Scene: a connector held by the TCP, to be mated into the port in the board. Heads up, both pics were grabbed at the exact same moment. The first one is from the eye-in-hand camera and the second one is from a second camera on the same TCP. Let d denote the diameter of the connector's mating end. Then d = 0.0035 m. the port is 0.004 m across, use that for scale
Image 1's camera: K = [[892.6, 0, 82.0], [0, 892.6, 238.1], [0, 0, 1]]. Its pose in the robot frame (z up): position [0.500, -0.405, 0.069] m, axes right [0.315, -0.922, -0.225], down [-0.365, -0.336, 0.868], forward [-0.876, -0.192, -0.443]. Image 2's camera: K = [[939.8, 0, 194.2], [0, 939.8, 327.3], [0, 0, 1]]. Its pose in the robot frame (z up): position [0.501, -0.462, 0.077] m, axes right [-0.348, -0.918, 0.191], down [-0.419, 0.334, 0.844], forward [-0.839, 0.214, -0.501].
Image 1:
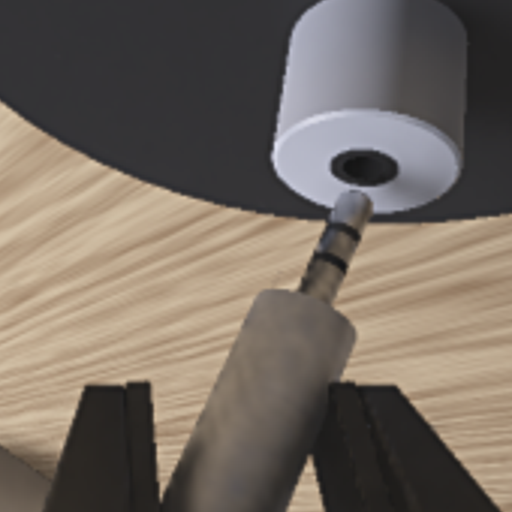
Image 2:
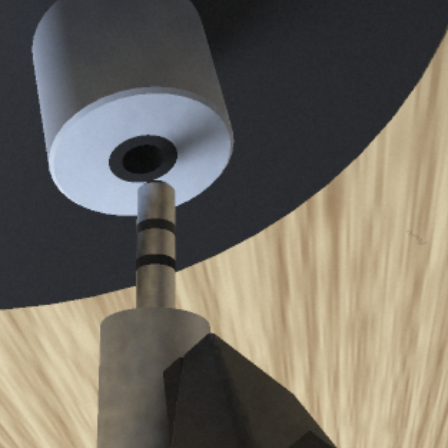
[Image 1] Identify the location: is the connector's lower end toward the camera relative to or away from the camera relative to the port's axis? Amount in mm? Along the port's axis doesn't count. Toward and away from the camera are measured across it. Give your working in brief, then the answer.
Image 1: tip at (358, 198), port at (363, 168)
Image 2: tip at (156, 186), port at (143, 159)
Let g be the gap along the axis, d the offset away from image 1's camera, and s the offset to the right in image 1
s ≈ -0.2 mm
In image 1 it looks 2.9 mm out along the axis: 0.83 g + 0.55 d = 2.9
In image 2 it looks 0.7 mm across the axis (right is positive): 0.73 d + 0.69 s = 0.7
Solving: g = 2.7 mm, d = 1.1 mm
Answer: 1.1 mm away

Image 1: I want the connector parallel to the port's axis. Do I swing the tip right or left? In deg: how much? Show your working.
Tip at (358, 198)
30 mm back along its center line: (235, 478)
If it were straight, that would be at (325, 509)
The difference has a component of 93.4 px left
At about 12.48 px/mm, that's 93.4 / 12.48 = 7.5 mm
Its tail end leans asin(7.5 / 30) = 14° that way, so its tip points right
Answer: 14° left
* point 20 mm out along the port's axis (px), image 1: (344, 359)
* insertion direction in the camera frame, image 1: [0.22, -0.87, 0.44]
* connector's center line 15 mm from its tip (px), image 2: (155, 338)
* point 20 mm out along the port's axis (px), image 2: (182, 341)
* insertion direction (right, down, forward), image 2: [-0.19, -0.84, 0.50]
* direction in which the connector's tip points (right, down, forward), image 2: [-0.01, -0.94, 0.35]
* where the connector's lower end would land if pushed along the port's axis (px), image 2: (151, 164)
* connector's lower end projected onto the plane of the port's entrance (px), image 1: (360, 174)

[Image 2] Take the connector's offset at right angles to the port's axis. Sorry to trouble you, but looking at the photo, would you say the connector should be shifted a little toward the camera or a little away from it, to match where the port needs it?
toward

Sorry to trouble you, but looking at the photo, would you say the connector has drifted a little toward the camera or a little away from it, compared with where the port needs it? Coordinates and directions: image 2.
away
